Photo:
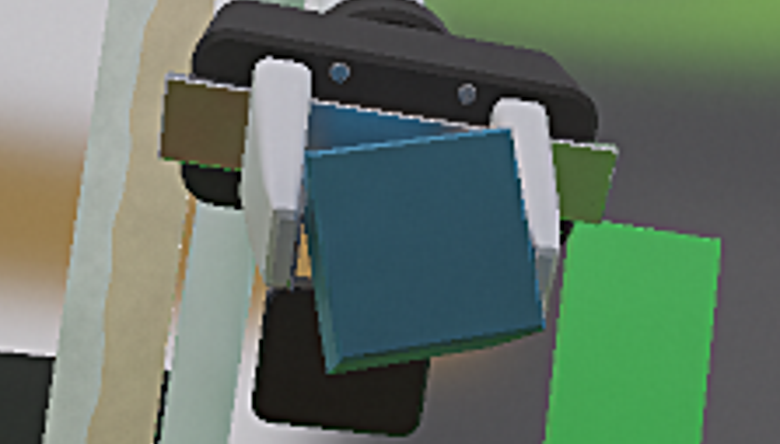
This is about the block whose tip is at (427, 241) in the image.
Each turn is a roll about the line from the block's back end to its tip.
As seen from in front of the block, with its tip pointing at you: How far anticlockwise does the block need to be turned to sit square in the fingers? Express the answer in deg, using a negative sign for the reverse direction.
-16
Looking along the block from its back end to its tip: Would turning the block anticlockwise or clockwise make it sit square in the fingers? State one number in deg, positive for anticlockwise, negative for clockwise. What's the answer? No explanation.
16
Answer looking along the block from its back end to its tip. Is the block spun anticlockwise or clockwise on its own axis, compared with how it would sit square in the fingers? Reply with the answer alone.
clockwise
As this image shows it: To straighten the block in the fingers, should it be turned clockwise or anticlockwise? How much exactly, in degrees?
clockwise, 16 deg
